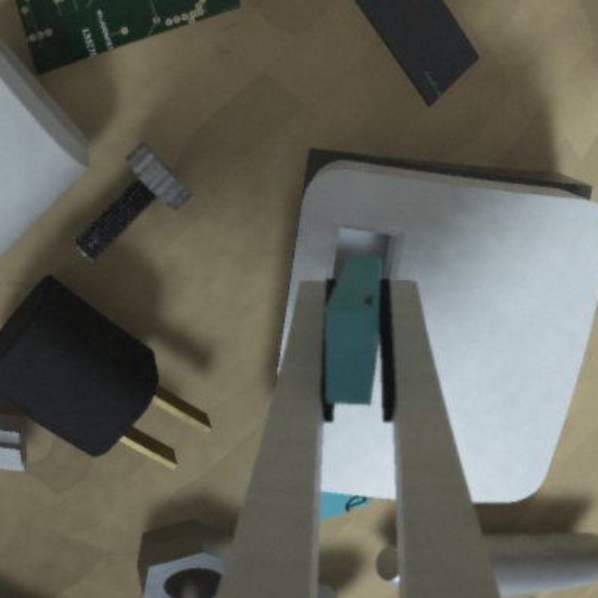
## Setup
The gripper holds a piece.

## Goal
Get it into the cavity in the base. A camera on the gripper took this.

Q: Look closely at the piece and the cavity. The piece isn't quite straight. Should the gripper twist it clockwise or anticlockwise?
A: clockwise
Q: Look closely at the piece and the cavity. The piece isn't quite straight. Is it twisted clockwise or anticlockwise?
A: anticlockwise
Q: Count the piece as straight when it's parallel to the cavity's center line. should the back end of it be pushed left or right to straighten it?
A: right
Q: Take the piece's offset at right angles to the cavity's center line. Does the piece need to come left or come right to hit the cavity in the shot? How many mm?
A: Left, 0.7 mm
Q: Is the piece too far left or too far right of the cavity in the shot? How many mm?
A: Right, 0.7 mm
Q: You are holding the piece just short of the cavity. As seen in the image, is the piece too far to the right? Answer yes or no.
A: Yes
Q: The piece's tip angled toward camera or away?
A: away
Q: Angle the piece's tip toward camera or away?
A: toward
